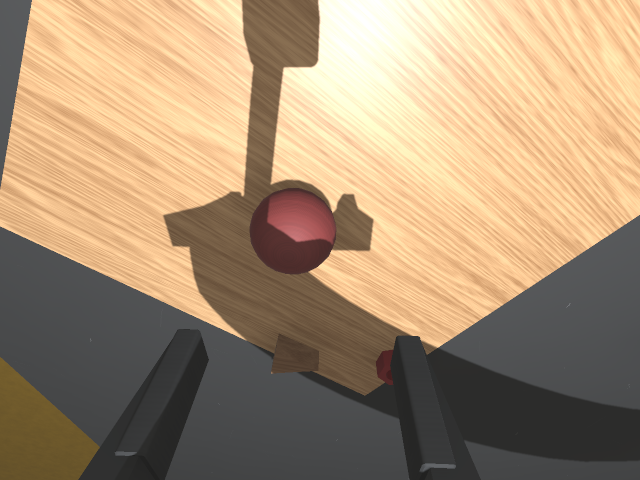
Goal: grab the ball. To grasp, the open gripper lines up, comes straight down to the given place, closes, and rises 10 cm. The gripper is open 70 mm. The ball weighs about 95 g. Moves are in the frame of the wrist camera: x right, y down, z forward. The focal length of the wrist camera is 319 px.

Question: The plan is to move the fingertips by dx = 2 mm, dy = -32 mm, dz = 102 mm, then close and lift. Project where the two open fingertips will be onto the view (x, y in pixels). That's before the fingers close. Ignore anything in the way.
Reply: (261, 250) and (362, 252)

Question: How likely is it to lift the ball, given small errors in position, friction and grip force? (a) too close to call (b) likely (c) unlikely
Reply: c

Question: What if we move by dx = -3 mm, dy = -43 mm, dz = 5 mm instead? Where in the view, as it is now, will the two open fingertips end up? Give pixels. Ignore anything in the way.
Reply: (201, 232) and (381, 236)

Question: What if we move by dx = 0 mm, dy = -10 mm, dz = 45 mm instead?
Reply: (236, 298) and (372, 301)

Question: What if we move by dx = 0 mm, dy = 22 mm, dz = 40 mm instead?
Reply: (234, 362) and (374, 366)

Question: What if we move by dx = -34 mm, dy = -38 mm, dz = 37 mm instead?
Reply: (162, 243) and (304, 246)

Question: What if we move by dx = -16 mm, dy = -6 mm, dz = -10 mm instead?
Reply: (148, 338) and (352, 344)

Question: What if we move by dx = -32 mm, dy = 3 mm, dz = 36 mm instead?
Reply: (166, 326) and (309, 330)

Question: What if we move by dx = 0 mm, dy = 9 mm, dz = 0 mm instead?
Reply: (205, 370) and (392, 376)

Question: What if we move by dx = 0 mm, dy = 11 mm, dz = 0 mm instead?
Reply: (205, 373) and (392, 379)
